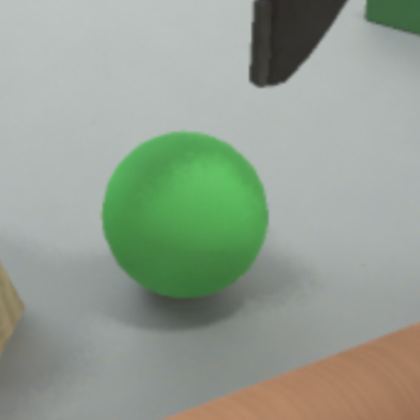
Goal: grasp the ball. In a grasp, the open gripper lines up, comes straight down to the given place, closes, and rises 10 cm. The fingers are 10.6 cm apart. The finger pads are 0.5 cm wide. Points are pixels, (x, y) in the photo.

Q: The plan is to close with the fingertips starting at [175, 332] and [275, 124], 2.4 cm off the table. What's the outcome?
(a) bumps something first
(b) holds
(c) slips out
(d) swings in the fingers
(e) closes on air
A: c
